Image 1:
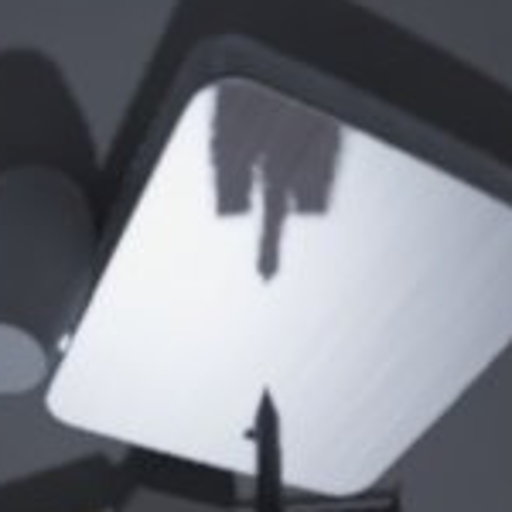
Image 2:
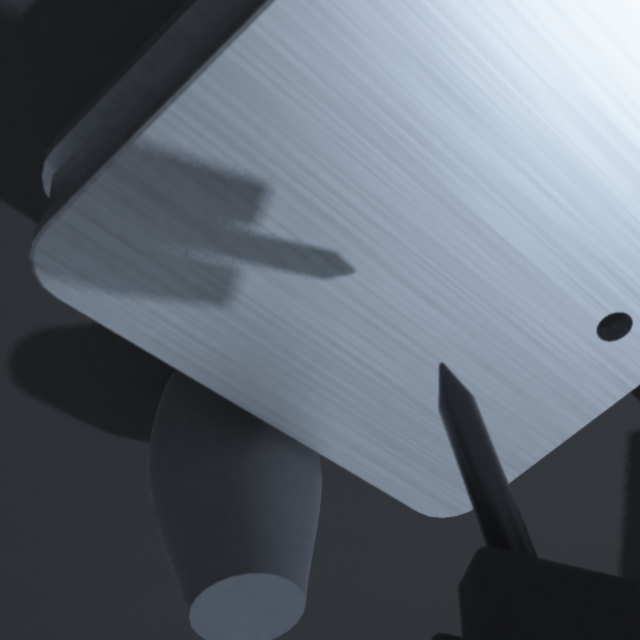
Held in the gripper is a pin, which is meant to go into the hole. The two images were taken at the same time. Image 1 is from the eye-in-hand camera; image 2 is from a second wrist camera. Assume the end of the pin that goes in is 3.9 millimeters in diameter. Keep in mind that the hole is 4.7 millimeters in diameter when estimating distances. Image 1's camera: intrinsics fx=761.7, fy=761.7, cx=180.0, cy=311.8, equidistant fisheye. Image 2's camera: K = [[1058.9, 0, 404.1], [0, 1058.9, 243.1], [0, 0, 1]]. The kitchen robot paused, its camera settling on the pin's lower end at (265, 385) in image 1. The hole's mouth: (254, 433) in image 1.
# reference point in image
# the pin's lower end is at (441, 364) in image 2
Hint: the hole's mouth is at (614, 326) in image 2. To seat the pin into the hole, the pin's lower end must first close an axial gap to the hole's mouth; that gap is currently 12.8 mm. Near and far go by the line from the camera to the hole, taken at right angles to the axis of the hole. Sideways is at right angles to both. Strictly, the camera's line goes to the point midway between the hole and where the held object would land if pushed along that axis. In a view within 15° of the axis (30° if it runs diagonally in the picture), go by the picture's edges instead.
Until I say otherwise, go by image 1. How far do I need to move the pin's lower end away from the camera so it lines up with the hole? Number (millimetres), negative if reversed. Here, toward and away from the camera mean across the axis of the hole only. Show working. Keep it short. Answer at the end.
Image 1: tip at (265, 385), hole at (254, 433)
Image 2: tip at (441, 364), hole at (614, 326)
Let g be the gap along the axis, d the offset away from image 1's camera, and s the offset to the right in image 1
s ≈ 2.5 mm
In image 1 it looks -6.8 mm out along the axis: 0.77 g + 0.63 d - 0.01 s = -6.8
In image 2 it looks -17.5 mm across the axis (right is positive): 0.72 d + 0.69 s = -17.5
Solving: g = 13.0 mm, d = -26.7 mm
Answer: 26.7
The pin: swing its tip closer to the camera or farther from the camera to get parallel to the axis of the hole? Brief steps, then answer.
If it were straight, the pin would be seen about 47° from end-on
It's seen about 51° from end-on
Its tail end leans 51 - 47 = 4° farther from the camera, so its tip points closer to the camera
Answer: Farther
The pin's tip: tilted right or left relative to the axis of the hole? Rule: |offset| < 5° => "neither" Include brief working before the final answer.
Tip at (265, 385)
10 mm back along its center line: (267, 442)
If it were straight, that would be at (271, 439)
The difference has a component of 3.6 px left
At about 7.36 px/mm, that's 3.6 / 7.36 = 0.5 mm
Its tail end leans asin(0.5 / 10) = 3° that way, so its tip points right
Answer: neither
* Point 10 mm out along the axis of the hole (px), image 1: (258, 478)
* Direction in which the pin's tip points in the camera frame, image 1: [0.04, -0.71, 0.70]
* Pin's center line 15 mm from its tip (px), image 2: (484, 477)
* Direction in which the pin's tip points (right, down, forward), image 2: [-0.24, -0.62, 0.75]
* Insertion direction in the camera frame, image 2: [-0.19, -0.57, 0.80]
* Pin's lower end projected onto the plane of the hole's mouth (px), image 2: (416, 289)
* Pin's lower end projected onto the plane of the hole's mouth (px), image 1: (259, 325)
